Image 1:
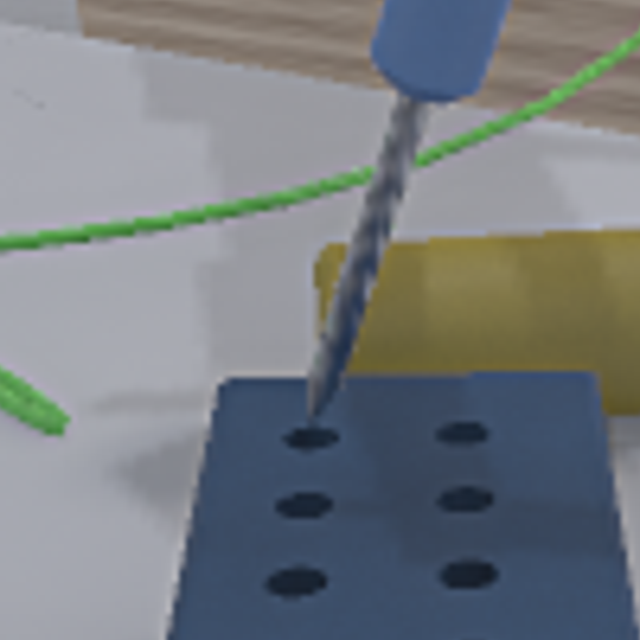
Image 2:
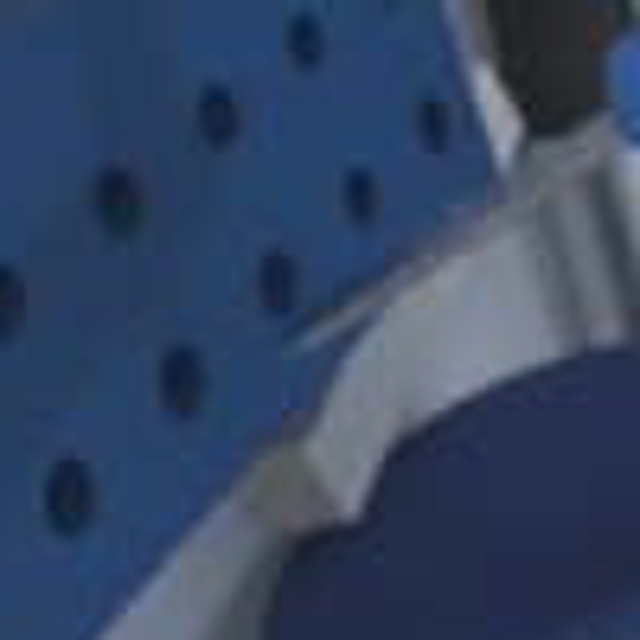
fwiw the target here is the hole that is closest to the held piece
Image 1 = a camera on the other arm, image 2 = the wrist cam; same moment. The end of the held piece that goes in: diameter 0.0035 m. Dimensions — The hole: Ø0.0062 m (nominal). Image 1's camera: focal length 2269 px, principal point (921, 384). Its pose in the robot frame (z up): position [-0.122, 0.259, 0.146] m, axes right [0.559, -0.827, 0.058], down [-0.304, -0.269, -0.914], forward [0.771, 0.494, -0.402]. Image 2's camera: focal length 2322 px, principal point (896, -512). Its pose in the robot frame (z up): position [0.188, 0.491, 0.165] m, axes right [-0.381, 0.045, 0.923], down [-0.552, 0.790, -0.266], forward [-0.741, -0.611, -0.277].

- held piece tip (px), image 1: (310, 422)
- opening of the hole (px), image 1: (304, 505)
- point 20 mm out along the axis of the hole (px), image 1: (294, 331)
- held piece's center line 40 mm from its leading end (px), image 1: (421, 81)
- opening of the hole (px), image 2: (182, 382)
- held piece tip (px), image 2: (269, 355)
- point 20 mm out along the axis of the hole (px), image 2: (384, 343)
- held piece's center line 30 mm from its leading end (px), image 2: (543, 176)
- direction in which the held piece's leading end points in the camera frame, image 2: [-0.80, 0.56, 0.21]
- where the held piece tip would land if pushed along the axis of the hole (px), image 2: (174, 373)
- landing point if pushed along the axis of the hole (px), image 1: (315, 503)

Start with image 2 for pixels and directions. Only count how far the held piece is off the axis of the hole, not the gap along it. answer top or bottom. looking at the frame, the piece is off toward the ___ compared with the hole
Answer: top

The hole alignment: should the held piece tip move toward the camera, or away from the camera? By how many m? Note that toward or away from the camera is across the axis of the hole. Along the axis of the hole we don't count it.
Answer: away, 0.001 m

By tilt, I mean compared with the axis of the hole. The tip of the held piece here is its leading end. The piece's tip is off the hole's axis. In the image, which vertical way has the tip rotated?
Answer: Down

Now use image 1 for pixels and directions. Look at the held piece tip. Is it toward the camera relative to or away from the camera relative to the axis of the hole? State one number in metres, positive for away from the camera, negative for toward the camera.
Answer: 0.001
